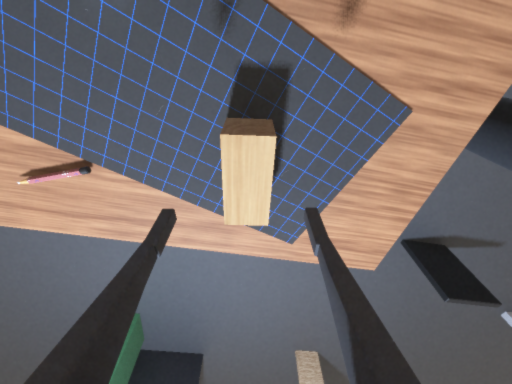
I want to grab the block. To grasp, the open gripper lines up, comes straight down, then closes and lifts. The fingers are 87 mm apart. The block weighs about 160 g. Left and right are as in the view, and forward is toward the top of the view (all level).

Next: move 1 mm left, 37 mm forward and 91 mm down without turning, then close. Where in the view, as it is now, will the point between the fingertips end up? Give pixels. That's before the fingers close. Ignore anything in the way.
[242, 120]

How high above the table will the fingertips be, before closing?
29 mm

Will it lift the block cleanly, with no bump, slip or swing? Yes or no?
No

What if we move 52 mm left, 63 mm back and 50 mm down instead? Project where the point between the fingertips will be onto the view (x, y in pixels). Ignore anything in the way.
[194, 231]

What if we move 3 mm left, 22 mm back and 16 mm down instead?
[239, 222]
